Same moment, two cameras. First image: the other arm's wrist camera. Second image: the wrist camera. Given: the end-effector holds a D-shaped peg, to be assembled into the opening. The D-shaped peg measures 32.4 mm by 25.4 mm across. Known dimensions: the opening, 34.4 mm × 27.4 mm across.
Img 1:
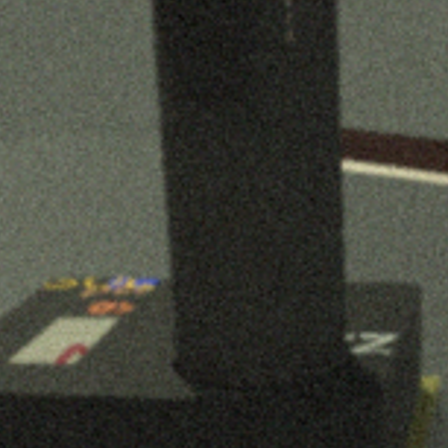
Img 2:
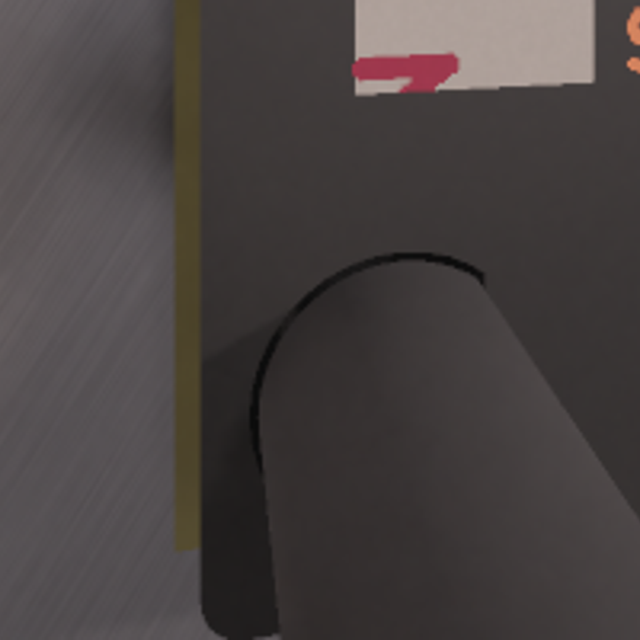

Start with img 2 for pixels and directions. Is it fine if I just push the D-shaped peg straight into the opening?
Yes. It's lined up and straight, so slide it straight in.
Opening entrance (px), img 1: (262, 359)
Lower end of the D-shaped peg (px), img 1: (262, 358)
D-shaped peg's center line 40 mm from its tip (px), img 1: (251, 149)
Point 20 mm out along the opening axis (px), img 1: (257, 257)
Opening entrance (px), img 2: (400, 399)
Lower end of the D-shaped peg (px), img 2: (400, 400)
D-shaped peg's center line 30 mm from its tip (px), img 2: (460, 560)
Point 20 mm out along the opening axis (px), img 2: (436, 496)
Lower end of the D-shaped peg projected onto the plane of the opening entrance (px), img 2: (400, 399)
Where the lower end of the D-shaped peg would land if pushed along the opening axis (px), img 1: (262, 359)
